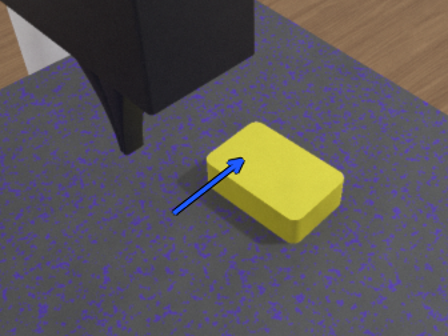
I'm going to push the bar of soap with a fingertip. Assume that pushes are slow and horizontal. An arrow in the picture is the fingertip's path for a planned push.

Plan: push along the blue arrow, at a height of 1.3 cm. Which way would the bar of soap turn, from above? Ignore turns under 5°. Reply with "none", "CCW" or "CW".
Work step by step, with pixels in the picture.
The push goes from [175, 212] to [241, 160].
In the picture, it goes mostly right.
The center of mass is at [273, 180].
The push's line passes above the center of mass.
Pushing right, above the center of mass, turns it clockwise.
Answer: CW
